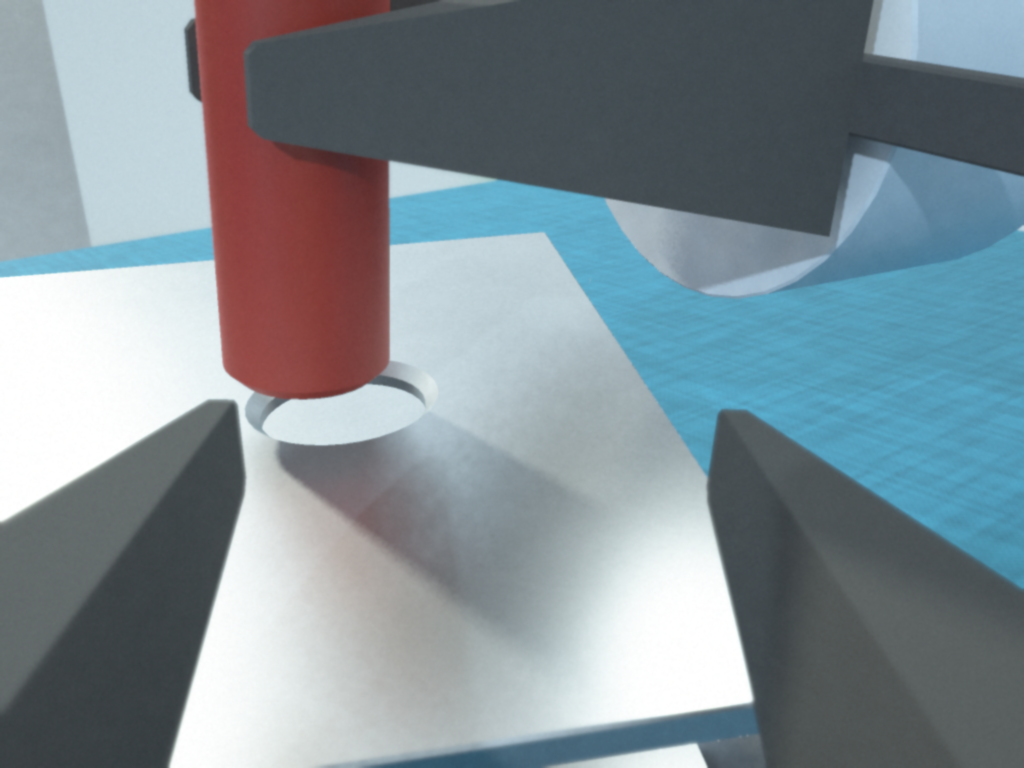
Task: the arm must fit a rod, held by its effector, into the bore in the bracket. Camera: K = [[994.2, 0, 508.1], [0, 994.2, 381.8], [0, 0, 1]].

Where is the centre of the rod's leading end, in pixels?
(307, 370)

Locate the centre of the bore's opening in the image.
(342, 397)

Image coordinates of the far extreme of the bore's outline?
(337, 364)

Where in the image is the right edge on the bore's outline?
(423, 387)

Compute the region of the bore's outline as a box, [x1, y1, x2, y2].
[258, 363, 424, 437]

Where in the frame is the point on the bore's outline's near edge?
(348, 436)

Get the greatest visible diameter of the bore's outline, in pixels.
167 px

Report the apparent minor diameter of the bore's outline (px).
72 px

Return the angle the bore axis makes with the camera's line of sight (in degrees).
64 deg

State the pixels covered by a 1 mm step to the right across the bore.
6.7

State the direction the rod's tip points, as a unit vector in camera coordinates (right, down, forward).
[-0.05, 0.91, 0.41]

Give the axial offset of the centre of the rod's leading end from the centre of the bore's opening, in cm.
0.59 cm

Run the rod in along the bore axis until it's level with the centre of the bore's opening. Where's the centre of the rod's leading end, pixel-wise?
(312, 406)

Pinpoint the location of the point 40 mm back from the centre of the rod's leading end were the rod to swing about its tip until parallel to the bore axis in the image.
(269, 90)

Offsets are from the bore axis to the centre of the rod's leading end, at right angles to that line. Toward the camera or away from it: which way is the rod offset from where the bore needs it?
Toward

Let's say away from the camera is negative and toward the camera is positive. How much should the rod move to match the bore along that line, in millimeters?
-1.5 mm

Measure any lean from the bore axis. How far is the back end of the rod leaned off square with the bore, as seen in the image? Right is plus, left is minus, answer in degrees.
5°

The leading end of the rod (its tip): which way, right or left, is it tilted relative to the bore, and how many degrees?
Left, 5°

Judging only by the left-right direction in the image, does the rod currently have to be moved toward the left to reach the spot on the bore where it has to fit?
No

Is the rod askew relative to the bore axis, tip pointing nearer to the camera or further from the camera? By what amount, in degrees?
0 deg
